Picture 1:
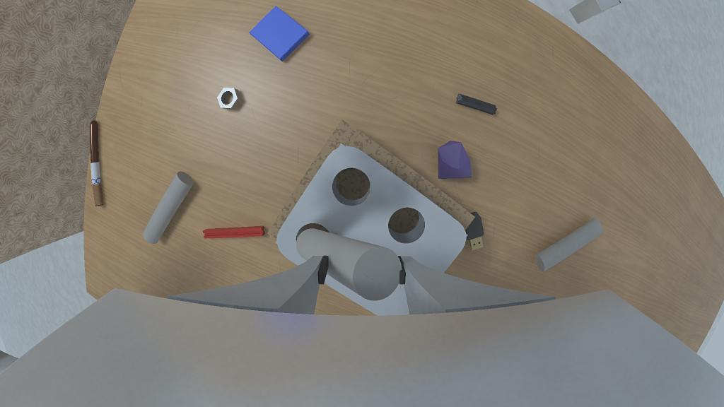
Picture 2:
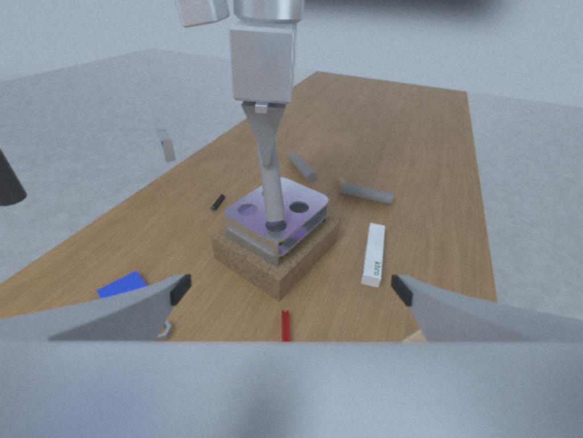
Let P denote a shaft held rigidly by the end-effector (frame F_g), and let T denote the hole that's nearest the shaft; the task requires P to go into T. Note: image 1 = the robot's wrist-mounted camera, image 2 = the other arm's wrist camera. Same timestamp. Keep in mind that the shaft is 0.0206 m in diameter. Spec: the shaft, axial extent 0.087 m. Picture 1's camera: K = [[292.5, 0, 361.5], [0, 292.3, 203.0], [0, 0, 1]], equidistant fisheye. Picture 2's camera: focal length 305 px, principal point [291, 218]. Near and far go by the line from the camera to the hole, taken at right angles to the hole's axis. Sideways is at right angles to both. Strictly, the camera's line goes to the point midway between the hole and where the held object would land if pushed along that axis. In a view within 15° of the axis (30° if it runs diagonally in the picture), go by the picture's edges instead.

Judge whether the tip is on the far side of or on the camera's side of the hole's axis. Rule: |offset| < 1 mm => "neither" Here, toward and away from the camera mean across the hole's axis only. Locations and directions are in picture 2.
neither
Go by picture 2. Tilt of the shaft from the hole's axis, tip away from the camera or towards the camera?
towards
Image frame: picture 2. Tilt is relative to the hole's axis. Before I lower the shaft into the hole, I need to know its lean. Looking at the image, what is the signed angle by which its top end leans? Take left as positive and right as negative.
8°
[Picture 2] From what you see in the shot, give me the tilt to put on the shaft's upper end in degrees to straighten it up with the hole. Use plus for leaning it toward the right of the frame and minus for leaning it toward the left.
8°
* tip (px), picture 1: [311, 244]
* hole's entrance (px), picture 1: [313, 240]
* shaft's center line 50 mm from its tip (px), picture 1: [340, 257]
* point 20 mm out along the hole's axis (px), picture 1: [308, 250]
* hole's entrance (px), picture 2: [276, 224]
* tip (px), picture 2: [276, 219]
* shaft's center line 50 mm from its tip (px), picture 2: [270, 174]
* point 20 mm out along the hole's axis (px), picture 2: [276, 210]
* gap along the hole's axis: 7.6 mm
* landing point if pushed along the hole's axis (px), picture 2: [276, 224]
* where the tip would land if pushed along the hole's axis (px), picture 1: [313, 240]
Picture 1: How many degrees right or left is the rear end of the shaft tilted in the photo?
18° right.
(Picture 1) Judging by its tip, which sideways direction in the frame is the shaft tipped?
Left
